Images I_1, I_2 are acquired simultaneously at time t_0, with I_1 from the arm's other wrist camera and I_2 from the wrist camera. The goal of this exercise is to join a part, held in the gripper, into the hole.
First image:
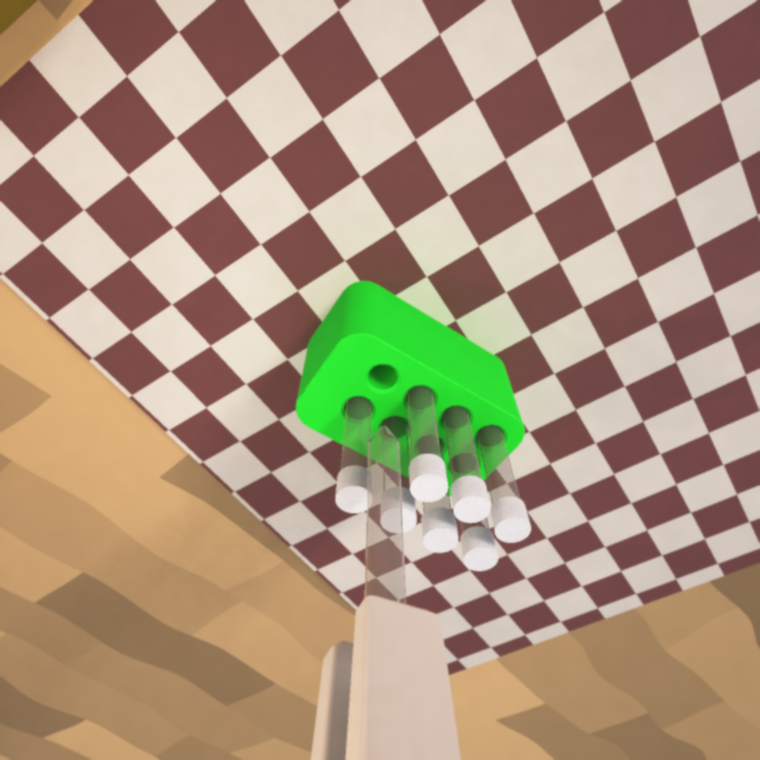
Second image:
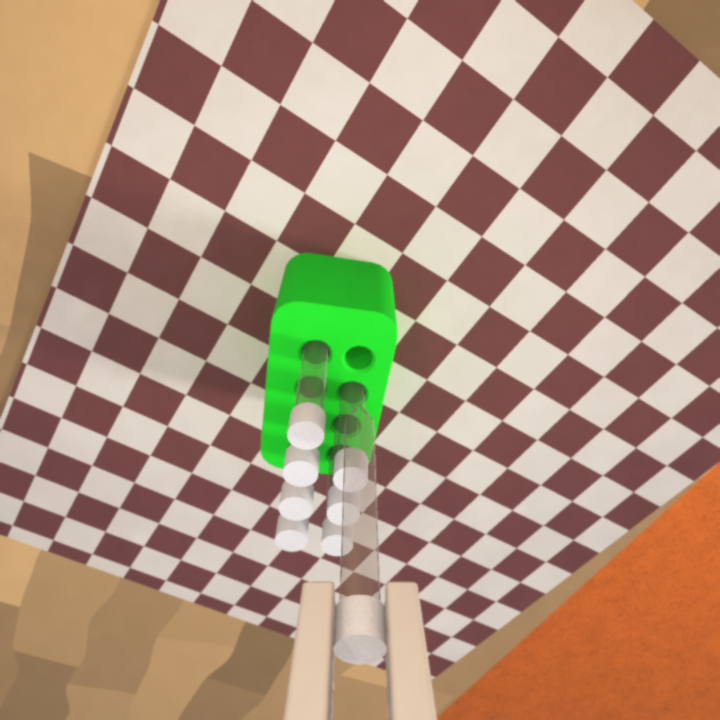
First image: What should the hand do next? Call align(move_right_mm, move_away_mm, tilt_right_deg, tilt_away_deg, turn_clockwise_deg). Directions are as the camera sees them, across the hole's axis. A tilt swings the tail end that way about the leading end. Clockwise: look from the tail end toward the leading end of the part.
align(-0.1, 0.3, 0, 0, 0)
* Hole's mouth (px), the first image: [382, 378]
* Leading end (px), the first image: [383, 428]
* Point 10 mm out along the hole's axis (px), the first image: [383, 395]
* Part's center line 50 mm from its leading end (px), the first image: [385, 559]
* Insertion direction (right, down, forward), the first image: [0.00, -0.55, 0.84]
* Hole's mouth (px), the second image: [358, 359]
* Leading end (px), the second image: [359, 407]
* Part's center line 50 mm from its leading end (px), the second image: [359, 531]
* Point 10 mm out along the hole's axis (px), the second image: [358, 375]
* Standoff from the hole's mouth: 28.0 mm
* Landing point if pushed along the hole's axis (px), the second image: [359, 359]
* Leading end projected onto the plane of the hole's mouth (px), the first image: [383, 378]
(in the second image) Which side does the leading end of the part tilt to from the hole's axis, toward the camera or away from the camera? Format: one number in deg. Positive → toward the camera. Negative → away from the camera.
0
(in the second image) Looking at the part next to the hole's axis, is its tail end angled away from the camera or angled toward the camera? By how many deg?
0°
